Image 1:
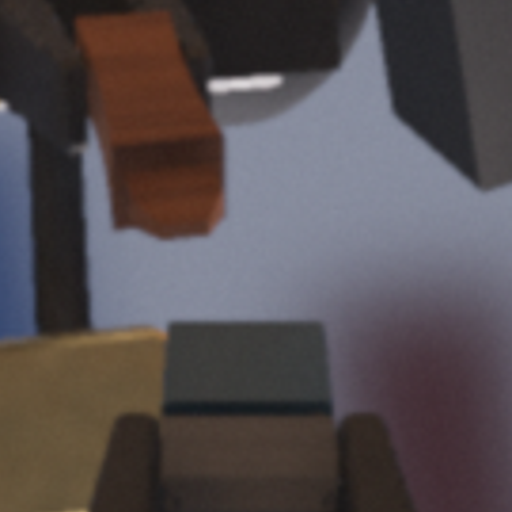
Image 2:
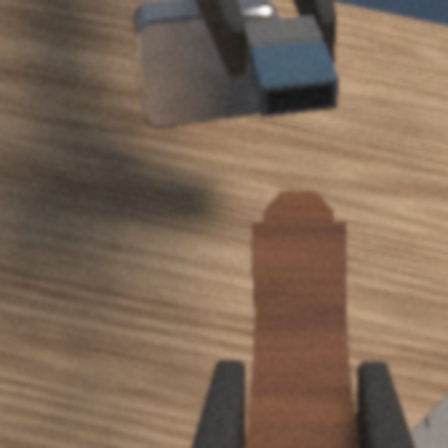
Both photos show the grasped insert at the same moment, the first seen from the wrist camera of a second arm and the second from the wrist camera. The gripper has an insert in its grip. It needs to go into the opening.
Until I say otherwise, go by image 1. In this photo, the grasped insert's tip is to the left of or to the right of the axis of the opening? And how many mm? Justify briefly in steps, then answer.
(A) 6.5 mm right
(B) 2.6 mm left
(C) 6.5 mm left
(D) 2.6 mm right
Tip at (185, 231), opening at (245, 354)
Gap along the axis ≈ 29.0 mm
Pushed straight in, it lands at (178, 386)
Its miss has a component of 66.5 px to the left
Scale that way ≈ 10.25 px/mm
Offset = 66.5 / 10.25 = 6.5 mm
Final answer: C
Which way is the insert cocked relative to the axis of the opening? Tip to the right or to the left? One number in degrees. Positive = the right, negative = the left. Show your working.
Tip at (185, 231)
50 mm back along its center line: (126, 61)
If it were straight, that would be at (193, 56)
The difference has a component of 65.9 px to the left
At about 6.69 px/mm, that's 65.9 / 6.69 = 9.9 mm
Its back end leans asin(9.9 / 50) = 11° that way, so its tip points to the right
Final answer: +11
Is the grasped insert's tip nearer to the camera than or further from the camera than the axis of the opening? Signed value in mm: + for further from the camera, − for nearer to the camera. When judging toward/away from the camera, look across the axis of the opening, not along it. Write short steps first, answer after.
Tip at (185, 231), opening at (245, 354)
Gap along the axis ≈ 29.0 mm
Pushed straight in, it lands at (178, 386)
Its miss has a component of 31.7 px further from the camera
Scale that way ≈ 9.02 px/mm
Offset = 31.7 / 9.02 = 3.5 mm
Final answer: +3.5
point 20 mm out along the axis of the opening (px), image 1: (242, 245)
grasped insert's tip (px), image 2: (298, 195)
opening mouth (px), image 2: (300, 98)
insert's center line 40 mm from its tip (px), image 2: (300, 415)
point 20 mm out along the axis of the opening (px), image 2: (324, 169)
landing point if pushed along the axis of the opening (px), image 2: (266, 88)
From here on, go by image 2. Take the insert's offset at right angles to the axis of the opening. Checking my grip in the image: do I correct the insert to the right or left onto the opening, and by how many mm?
Right, 5.5 mm
